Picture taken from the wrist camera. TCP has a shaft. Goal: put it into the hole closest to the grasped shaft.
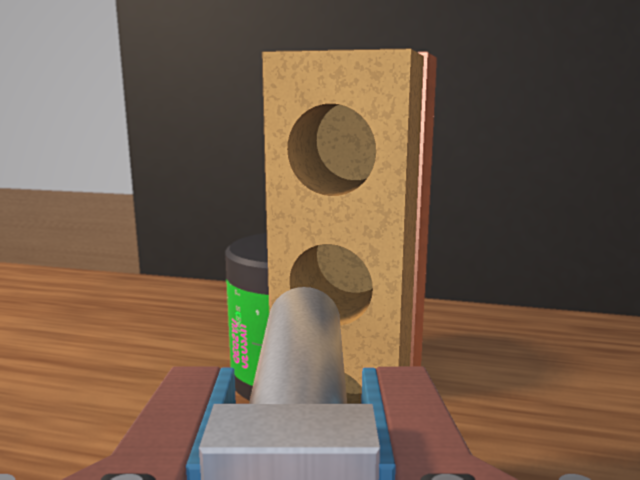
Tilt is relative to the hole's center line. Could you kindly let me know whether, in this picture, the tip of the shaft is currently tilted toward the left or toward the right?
The tip is tilted toward the left.
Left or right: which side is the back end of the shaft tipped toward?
Right
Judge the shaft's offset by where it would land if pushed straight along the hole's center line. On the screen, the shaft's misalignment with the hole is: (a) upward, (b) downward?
(b) downward
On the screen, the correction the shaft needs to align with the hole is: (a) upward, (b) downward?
(a) upward
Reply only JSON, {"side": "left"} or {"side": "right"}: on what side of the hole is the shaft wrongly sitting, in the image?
{"side": "left"}
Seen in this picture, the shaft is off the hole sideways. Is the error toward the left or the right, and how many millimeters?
Toward the left, 5 mm
